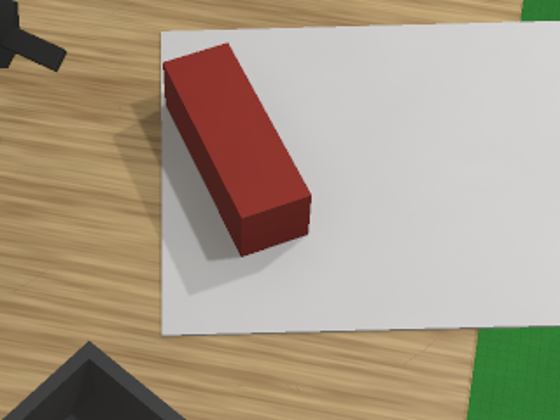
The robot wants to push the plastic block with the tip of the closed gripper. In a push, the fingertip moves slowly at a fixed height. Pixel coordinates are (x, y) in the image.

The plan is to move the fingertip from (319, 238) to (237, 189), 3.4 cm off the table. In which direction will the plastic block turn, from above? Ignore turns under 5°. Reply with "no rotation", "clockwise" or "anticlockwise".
clockwise
